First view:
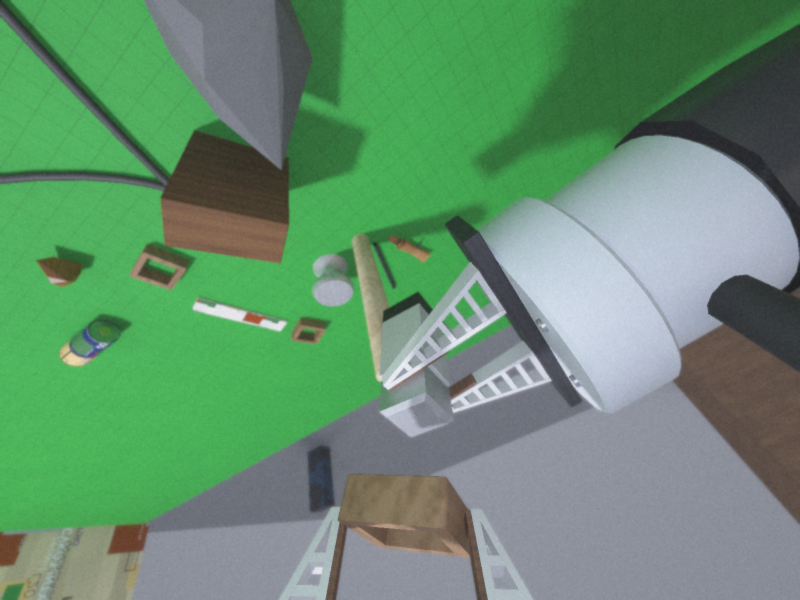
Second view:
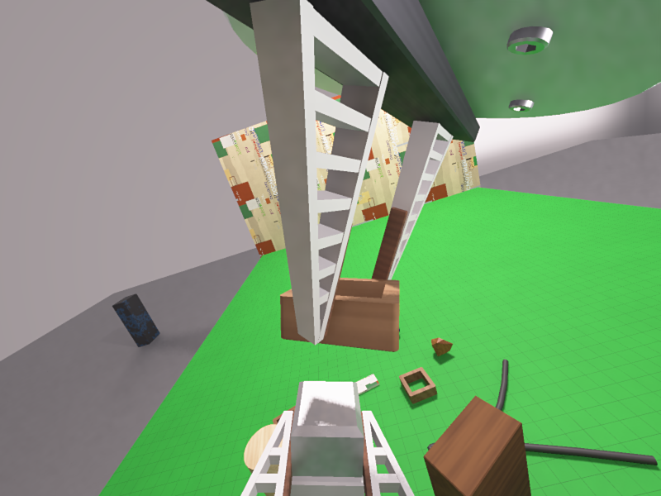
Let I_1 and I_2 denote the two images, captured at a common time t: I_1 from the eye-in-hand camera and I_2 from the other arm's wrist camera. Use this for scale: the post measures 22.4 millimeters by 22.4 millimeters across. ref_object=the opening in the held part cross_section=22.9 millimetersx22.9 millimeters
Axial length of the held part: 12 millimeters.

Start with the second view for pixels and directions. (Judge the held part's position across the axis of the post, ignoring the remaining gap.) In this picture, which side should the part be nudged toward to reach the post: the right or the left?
It should be nudged toward the left.
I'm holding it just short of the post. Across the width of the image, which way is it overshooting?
To the right.
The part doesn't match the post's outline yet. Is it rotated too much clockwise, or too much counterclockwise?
It's rotated too much clockwise.
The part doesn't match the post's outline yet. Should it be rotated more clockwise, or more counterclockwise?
It should be rotated more counterclockwise.
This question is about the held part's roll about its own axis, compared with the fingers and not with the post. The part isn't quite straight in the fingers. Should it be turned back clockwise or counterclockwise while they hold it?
It should be turned back clockwise, 19 degrees.
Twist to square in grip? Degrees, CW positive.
+19°
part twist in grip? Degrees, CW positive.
-19°
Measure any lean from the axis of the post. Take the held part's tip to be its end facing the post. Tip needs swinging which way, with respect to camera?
Away from the camera.
